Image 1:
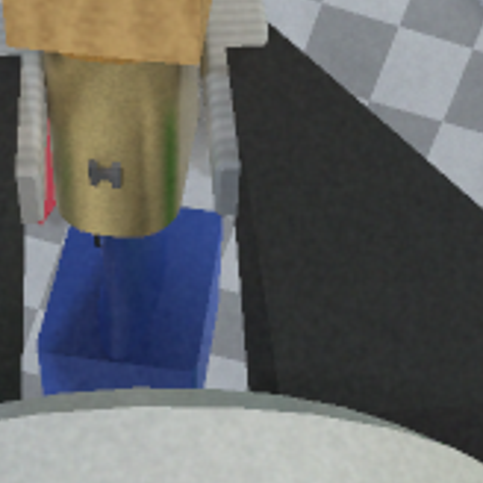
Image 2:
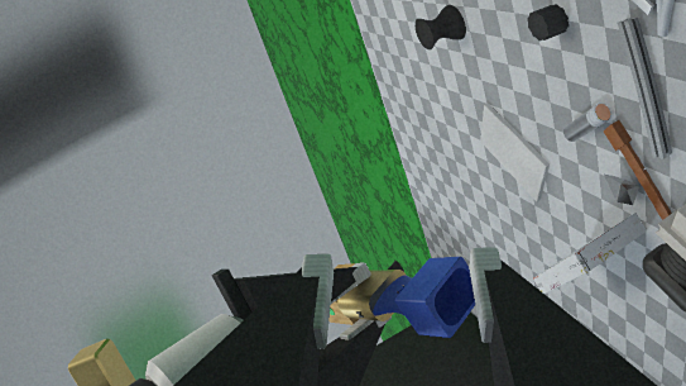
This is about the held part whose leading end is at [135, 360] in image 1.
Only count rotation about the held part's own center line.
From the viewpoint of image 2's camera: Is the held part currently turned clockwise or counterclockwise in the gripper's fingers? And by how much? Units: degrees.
11° counterclockwise

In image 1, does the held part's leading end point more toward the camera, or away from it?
Away

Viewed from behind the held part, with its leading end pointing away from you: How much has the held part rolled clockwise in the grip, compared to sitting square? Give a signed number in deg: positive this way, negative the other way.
+11

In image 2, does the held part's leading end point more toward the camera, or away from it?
Toward
